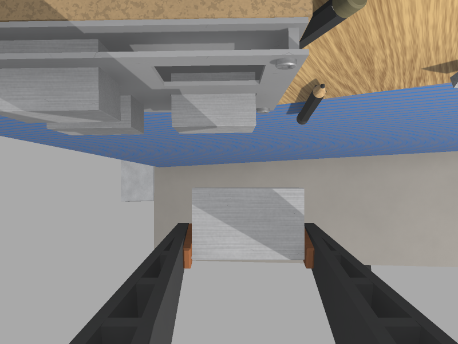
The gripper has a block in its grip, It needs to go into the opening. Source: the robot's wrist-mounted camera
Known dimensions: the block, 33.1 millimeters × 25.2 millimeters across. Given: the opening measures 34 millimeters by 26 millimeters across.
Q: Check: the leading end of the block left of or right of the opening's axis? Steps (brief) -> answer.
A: Leading end at (246, 187), opening at (210, 76)
Gap along the axis ≈ 36.3 mm
Pushed straight in, it lands at (244, 76)
Its miss has a component of 34.3 px right
Scale that way ≈ 3.07 px/mm
Offset = 34.3 / 3.07 = 11.2 mm
Answer: right
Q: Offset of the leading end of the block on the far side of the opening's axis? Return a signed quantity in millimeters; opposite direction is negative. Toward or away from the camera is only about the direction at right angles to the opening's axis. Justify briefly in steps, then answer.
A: Leading end at (246, 187), opening at (210, 76)
Gap along the axis ≈ 36.3 mm
Pushed straight in, it lands at (244, 76)
Its miss has a component of 0.3 px farther from the camera
Scale that way ≈ 0.76 px/mm
Offset = 0.3 / 0.76 = 0.4 mm
Answer: +0.4
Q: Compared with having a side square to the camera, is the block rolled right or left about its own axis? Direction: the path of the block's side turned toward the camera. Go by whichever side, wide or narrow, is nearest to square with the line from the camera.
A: right
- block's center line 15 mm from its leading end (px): (246, 234)
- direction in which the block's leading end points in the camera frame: [0.00, -1.00, 0.03]
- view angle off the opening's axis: 76°
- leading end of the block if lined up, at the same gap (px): (211, 188)
